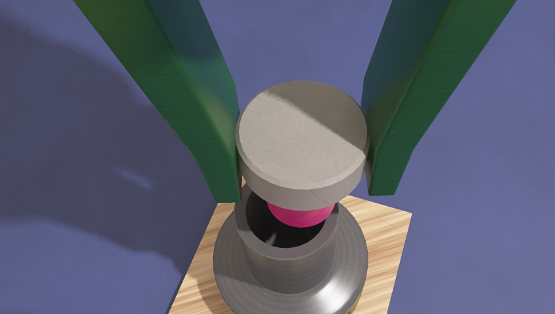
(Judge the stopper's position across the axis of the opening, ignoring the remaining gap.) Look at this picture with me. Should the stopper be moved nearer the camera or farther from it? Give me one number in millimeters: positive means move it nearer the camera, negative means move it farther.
+2.5 mm
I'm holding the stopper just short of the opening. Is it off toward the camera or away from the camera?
It's off away from the camera.
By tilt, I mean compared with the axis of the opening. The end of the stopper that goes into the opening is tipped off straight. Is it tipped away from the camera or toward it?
toward
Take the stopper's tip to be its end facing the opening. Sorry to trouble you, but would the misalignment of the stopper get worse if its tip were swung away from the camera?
No
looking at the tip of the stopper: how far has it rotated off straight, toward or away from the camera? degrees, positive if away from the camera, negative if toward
-3°
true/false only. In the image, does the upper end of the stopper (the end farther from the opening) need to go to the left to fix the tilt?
true
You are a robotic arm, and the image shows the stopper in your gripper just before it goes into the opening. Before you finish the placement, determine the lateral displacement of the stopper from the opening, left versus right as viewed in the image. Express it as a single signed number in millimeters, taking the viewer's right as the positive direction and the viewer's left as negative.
+4.5 mm
